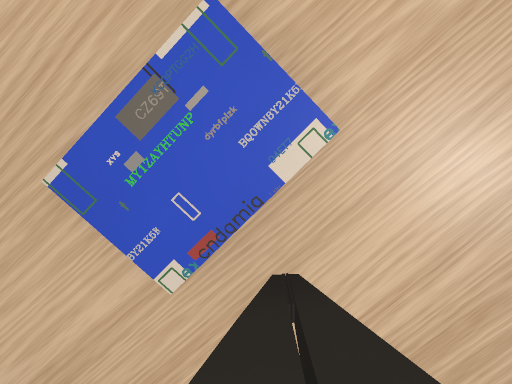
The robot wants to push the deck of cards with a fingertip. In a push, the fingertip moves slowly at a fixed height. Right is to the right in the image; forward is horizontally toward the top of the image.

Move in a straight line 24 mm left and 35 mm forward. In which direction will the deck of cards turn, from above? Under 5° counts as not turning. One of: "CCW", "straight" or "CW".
straight

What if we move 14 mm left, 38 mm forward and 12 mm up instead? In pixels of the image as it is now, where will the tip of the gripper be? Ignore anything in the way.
(247, 191)

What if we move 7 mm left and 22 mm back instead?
(268, 331)

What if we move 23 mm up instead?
(290, 311)
